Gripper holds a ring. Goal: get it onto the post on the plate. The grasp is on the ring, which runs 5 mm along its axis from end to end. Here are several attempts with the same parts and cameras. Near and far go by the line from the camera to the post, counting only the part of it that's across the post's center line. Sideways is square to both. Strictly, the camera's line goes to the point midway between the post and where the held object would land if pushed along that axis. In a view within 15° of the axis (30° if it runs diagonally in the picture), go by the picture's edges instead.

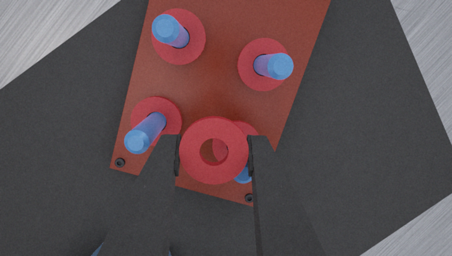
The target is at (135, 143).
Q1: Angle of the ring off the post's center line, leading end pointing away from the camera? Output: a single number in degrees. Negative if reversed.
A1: 0.0

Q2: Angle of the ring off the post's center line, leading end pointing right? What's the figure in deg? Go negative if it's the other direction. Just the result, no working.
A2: +0.1

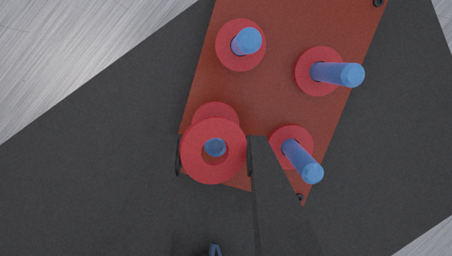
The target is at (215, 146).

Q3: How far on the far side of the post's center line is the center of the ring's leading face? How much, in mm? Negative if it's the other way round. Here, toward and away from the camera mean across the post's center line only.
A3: -1

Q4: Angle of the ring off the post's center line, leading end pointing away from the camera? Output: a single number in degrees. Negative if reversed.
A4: +0.6

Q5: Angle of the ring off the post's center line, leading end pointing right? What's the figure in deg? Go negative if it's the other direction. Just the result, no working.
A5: -15.2

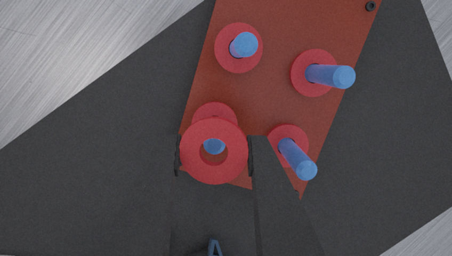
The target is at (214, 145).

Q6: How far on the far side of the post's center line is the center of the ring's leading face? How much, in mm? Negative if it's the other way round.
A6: -2

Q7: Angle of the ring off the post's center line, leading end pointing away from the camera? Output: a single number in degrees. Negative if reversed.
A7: -0.4

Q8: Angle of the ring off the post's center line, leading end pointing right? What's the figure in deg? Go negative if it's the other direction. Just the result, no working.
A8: +5.3

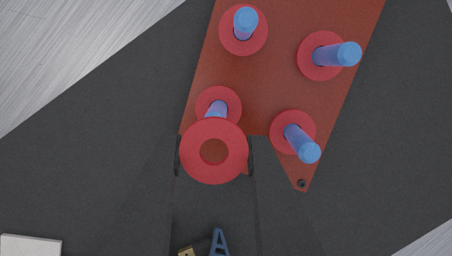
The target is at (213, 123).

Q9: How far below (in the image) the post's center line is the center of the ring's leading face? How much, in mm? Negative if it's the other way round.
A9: +8

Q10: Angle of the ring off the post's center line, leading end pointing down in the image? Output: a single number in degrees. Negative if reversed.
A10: -0.6

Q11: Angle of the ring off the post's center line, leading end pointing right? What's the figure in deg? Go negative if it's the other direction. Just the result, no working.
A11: -3.8

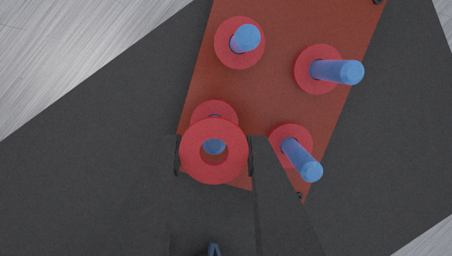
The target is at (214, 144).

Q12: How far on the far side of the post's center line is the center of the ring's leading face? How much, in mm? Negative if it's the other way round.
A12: 0

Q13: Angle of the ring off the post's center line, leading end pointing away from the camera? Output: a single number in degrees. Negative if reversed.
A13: 0.0

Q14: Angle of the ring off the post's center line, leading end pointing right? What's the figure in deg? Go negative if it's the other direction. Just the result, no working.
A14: 0.0

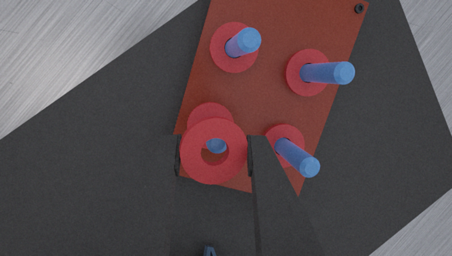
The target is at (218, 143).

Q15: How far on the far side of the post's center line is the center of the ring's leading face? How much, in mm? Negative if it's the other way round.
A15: -1

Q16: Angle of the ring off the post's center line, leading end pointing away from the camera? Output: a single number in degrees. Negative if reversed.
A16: -5.0

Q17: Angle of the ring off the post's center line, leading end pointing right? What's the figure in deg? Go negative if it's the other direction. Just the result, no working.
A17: -5.9
